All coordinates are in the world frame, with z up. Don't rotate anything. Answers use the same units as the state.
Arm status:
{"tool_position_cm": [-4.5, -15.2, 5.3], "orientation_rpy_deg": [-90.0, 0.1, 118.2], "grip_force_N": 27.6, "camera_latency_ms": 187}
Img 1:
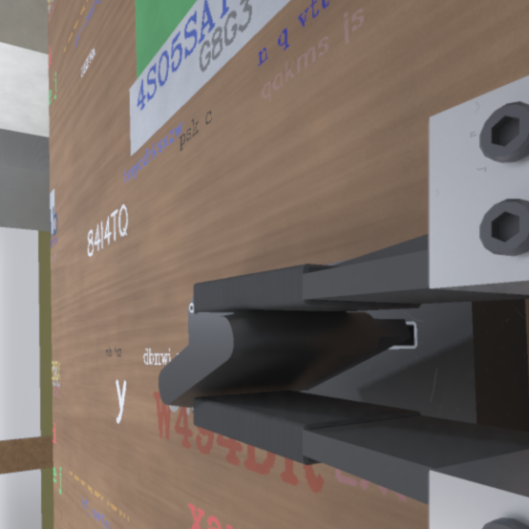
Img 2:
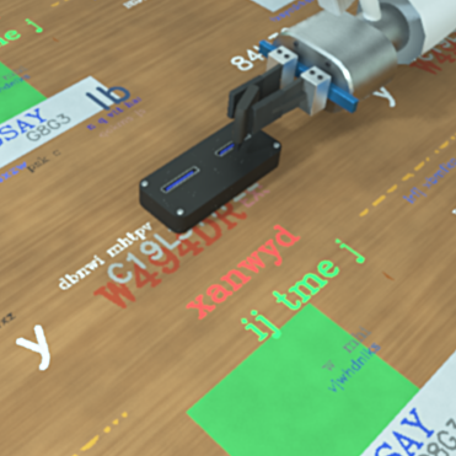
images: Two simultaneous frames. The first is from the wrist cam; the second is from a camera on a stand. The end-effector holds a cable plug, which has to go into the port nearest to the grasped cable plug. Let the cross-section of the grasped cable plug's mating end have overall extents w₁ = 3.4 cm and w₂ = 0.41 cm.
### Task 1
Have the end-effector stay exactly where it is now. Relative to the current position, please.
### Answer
[0.0, 0.0, 0.0]
